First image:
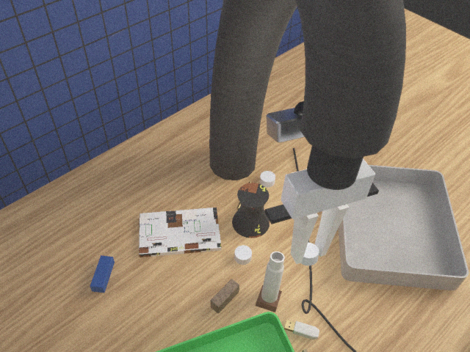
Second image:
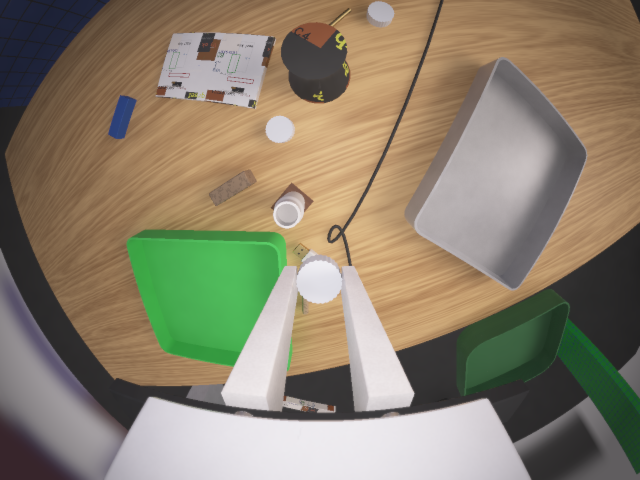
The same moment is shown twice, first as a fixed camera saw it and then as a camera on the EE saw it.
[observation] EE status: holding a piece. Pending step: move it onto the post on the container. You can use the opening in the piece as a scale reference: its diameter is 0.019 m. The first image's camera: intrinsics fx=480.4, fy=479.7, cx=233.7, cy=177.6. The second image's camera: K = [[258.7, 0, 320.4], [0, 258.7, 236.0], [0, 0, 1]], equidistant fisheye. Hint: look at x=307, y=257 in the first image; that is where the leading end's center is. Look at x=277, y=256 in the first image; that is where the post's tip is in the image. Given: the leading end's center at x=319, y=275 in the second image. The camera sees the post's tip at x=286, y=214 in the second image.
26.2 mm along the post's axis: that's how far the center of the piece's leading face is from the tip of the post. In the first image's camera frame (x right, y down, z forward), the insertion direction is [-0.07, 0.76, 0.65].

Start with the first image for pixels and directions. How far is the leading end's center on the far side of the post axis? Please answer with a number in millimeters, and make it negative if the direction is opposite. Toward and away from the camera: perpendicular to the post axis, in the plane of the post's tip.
-13
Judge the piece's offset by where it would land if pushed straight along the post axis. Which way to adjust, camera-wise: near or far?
Far.
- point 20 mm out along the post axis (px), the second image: x=284, y=220
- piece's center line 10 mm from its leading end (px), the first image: x=308, y=251
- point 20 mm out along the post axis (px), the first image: x=279, y=246
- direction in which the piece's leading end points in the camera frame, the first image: [0.00, 0.78, 0.62]
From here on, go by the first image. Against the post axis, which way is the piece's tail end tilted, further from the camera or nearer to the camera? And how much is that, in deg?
further, 1°
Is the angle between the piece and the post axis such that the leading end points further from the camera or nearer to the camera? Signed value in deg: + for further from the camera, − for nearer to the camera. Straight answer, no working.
-1
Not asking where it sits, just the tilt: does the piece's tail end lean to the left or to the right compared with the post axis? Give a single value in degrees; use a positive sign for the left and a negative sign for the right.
4
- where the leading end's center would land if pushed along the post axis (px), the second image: x=317, y=260
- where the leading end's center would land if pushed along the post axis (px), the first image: x=303, y=271
